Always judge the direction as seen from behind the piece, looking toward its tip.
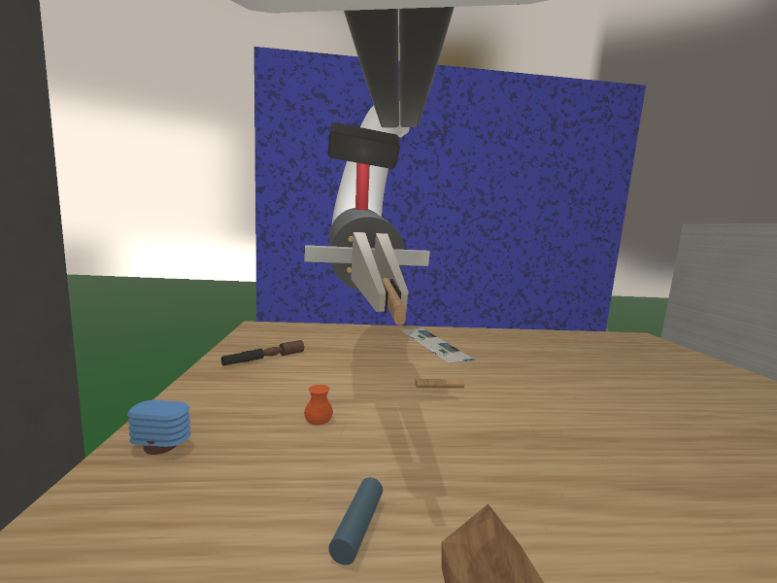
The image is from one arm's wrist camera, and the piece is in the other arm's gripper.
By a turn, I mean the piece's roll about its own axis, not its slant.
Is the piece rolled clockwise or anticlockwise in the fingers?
Clockwise
